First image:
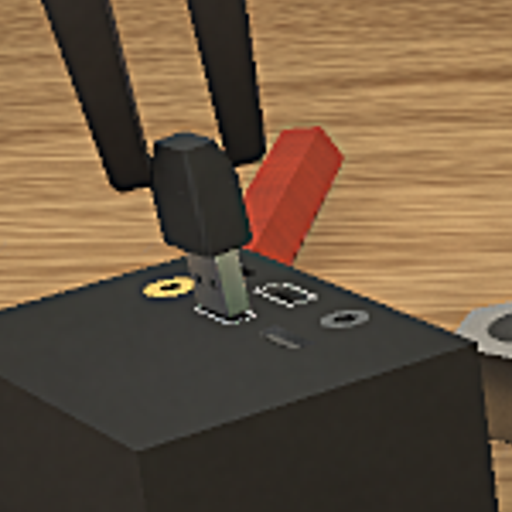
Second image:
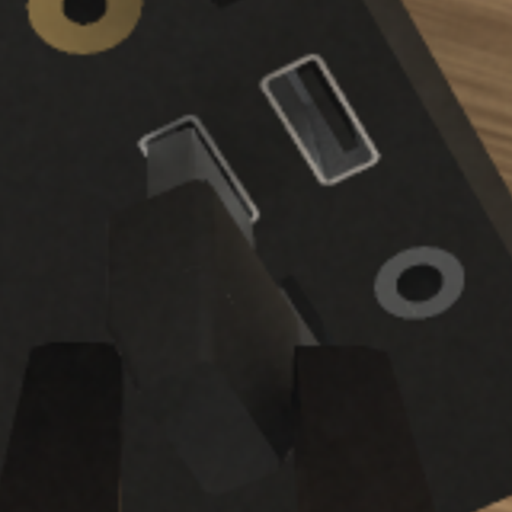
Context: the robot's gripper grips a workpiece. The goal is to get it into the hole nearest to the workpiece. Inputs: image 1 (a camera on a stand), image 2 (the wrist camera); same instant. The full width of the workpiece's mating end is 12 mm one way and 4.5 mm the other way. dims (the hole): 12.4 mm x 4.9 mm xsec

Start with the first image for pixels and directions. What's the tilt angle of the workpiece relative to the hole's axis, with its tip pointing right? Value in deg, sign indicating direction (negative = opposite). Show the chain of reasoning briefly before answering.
Tip at (224, 307)
30 mm back along its center line: (184, 144)
If it were straight, that would be at (199, 141)
The difference has a component of 15.1 px left
At about 5.88 px/mm, that's 15.1 / 5.88 = 2.6 mm
Its tail end leans asin(2.6 / 30) = 5° that way, so its tip points right
Answer: +5

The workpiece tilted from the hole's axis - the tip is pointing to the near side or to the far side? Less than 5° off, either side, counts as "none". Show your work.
If it were straight, the workpiece would be seen about 72° from end-on
It's seen about 72° from end-on
Its tail end leans 72 - 72 = 0°
Answer: none

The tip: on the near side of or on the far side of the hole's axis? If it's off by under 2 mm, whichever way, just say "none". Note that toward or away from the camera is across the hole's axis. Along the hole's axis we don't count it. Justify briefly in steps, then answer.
The first image: tip at (224, 307), hole at (225, 312)
The second image: tip at (200, 184), hole at (199, 179)
Let g be the gap along the axis, d the offset away from the first image's camera, and s the offset to the right in the first image
s ≈ 0.0 mm
In the first image it looks 0.8 mm out along the axis: 0.95 g + 0.3 d = 0.8
In the second image it looks 0.4 mm out along the axis: 0.6 g - 0.8 d + 0.09 s = 0.4
Solving: g = 0.8 mm, d = 0.1 mm
Answer: none

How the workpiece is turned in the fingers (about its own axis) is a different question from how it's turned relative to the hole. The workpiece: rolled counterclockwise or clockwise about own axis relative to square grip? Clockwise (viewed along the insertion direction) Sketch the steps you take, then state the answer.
Across its tip, its midline runs from (213, 312) to (235, 303)
Square in the fingers, that would run from (211, 310) to (237, 304)
So it's rolled about 28° counterclockwise
Answer: counterclockwise
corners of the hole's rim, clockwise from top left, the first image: (196, 308), (221, 301), (254, 315), (229, 323)
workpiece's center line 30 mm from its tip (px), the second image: (210, 423)
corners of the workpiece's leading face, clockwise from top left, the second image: (145, 144), (191, 124), (253, 222), (208, 241)
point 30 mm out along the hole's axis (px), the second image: (243, 414)
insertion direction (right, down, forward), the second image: [-0.07, -0.46, 0.88]
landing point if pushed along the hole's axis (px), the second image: (199, 178)
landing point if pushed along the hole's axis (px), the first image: (225, 312)
